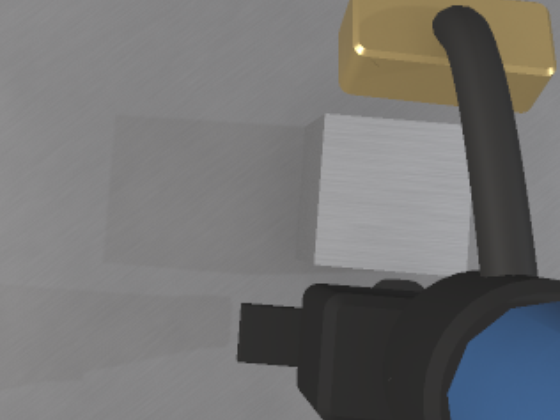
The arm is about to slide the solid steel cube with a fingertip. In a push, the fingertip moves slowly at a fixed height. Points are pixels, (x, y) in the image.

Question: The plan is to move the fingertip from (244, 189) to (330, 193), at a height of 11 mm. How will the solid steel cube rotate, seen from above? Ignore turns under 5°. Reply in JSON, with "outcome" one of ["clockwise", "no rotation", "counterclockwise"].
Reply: {"outcome": "no rotation"}
